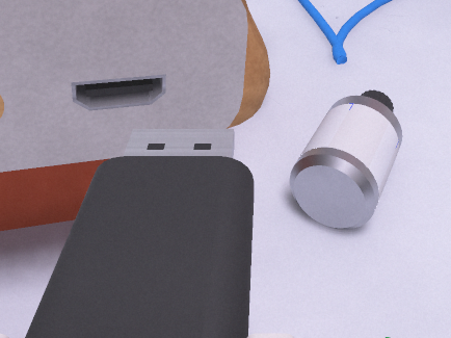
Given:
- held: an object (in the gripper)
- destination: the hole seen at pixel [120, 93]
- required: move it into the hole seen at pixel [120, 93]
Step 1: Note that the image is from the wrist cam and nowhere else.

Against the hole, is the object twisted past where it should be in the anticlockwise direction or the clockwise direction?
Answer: anticlockwise
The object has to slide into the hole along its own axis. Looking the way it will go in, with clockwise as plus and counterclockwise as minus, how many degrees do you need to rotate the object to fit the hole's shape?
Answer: +4°
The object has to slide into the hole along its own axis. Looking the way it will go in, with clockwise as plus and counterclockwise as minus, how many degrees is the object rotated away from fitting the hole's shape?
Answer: -4°
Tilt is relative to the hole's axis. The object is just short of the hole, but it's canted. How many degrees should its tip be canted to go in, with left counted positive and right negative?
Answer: +16°
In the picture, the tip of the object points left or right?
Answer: right
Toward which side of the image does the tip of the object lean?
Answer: Right
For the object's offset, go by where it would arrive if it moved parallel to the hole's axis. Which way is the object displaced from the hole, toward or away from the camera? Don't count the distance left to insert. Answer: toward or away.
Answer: toward
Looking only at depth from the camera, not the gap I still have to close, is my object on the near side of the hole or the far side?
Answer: It's on the near side.
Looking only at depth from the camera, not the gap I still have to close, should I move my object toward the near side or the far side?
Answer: Toward the far side.
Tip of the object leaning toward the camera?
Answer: No
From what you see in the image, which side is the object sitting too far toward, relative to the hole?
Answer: The right
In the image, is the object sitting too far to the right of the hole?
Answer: Yes
